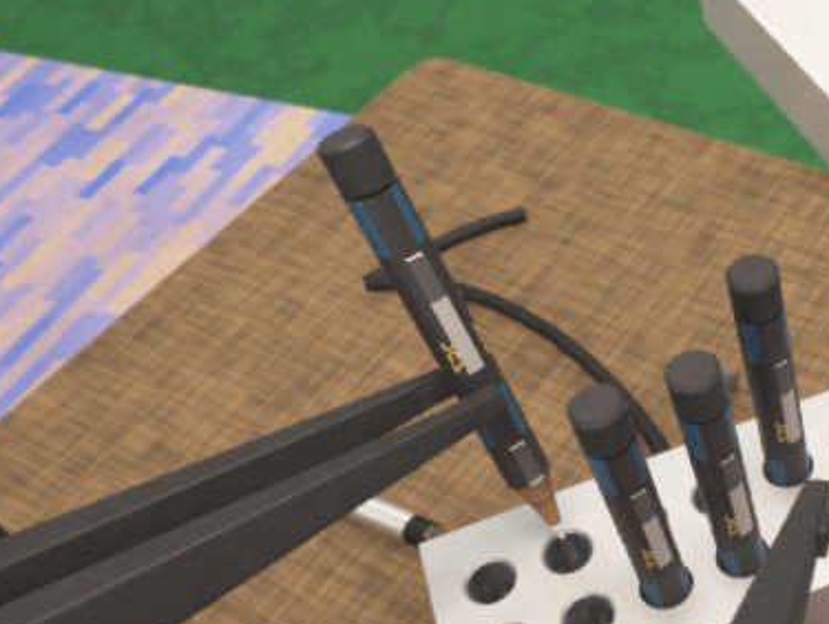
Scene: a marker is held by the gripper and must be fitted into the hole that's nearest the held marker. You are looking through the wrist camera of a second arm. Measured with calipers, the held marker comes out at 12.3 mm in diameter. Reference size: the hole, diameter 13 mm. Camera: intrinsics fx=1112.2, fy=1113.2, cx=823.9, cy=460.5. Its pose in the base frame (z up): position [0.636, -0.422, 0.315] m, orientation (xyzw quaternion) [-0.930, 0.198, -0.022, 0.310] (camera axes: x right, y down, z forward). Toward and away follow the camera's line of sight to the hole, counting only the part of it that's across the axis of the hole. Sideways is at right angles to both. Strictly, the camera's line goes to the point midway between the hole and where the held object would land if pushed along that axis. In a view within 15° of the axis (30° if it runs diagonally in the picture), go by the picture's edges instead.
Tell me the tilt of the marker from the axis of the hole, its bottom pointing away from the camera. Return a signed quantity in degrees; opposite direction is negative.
-16
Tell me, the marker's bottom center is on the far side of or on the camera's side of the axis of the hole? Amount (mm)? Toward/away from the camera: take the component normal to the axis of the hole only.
4 mm to the far side
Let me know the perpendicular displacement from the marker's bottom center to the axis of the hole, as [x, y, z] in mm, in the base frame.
[-0.2, -3.7, 0.0]
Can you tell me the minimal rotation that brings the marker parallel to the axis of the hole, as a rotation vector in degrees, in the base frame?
[16, 3, 0]
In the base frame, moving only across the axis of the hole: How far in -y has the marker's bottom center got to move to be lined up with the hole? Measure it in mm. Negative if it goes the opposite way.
+4
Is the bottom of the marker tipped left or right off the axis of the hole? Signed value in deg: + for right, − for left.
+1
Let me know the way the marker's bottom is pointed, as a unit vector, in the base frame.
[0.06, -0.27, -0.96]
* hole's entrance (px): [567, 551]
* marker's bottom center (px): [563, 537]
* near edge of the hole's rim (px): [576, 568]
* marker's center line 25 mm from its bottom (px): [525, 469]
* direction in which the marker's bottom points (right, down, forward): [0.23, 0.74, 0.63]
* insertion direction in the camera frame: [0.08, 0.58, 0.81]
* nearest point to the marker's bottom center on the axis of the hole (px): [565, 548]
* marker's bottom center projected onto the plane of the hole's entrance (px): [564, 540]
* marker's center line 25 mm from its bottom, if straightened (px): [536, 485]
